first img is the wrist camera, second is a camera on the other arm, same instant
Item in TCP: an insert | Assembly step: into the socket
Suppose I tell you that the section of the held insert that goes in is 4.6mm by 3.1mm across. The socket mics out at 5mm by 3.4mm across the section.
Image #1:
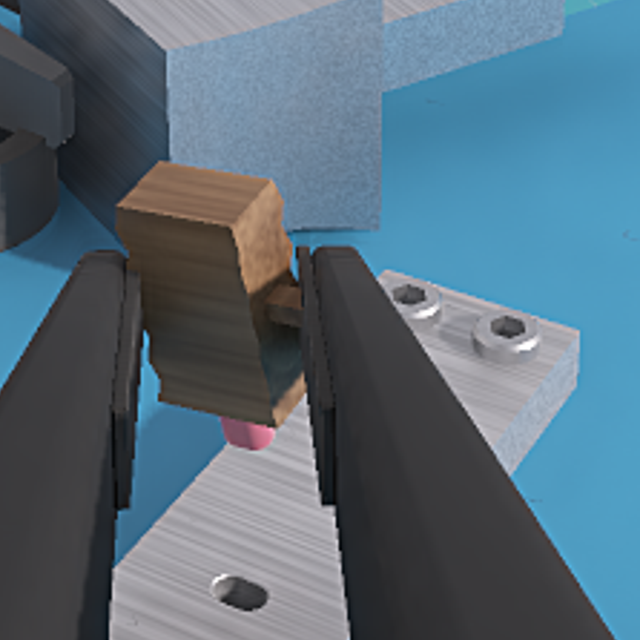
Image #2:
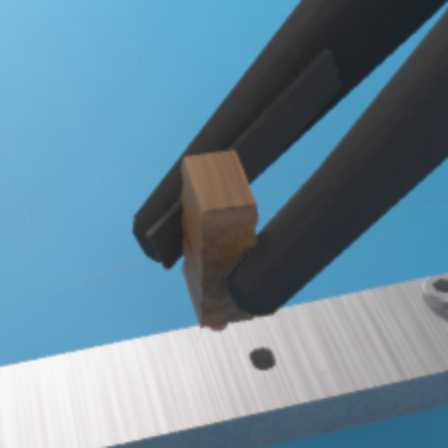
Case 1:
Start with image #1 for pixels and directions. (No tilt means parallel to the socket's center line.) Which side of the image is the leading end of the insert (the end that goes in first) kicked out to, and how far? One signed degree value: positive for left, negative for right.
-9°

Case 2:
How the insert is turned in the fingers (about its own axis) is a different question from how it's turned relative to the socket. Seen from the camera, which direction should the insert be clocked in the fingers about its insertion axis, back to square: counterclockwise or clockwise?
counterclockwise

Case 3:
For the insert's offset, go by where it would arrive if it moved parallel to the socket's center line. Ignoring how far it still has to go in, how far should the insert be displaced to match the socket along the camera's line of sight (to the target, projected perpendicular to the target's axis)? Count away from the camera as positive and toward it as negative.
-7.2 mm

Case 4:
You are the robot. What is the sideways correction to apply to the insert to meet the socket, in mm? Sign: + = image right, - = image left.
-1.2 mm
